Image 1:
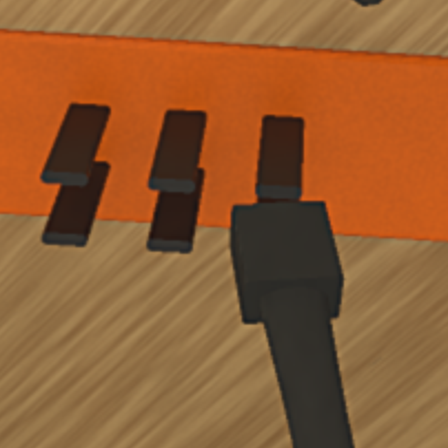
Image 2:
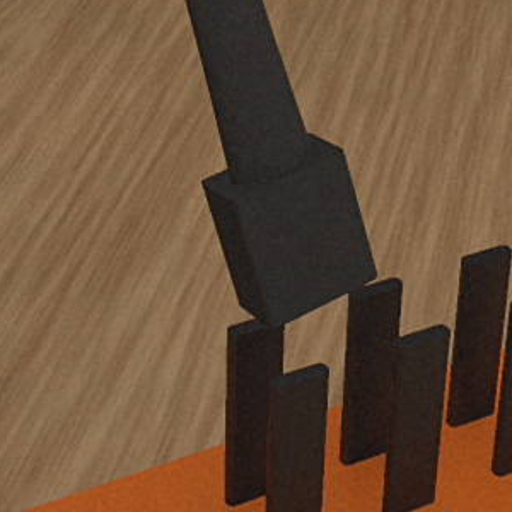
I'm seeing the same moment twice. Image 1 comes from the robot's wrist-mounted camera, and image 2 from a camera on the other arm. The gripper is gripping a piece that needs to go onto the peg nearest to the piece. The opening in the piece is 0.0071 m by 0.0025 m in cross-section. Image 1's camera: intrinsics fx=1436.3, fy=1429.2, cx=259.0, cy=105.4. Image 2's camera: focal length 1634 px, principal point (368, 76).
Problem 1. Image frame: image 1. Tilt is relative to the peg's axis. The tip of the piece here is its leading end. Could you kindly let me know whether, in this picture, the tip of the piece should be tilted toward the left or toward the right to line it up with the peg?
The tip should be tilted toward the right.
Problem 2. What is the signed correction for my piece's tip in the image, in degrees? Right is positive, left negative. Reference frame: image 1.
11°
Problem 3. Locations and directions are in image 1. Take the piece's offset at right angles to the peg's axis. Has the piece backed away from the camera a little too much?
No
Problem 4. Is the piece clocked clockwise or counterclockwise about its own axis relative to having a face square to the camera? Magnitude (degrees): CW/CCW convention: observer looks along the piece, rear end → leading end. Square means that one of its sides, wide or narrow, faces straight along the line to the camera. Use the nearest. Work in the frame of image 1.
13 deg clockwise
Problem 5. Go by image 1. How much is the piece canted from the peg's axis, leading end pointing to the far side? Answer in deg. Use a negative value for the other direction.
-15
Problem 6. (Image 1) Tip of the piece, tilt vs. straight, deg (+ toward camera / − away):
15°
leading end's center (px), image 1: (276, 222)
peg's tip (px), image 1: (278, 192)
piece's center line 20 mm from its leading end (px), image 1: (300, 336)
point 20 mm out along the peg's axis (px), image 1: (273, 264)
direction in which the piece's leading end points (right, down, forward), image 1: [-0.14, -0.63, 0.77]
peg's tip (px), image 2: (299, 375)
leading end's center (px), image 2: (309, 293)
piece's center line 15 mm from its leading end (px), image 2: (269, 157)
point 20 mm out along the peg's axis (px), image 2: (306, 210)
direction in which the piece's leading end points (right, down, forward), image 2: [0.24, 0.91, 0.34]
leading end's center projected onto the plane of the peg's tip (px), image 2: (305, 382)
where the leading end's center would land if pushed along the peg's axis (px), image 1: (279, 184)
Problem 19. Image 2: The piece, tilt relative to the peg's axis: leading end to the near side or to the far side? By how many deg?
8 deg to the near side
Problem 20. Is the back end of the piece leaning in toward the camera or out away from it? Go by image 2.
away
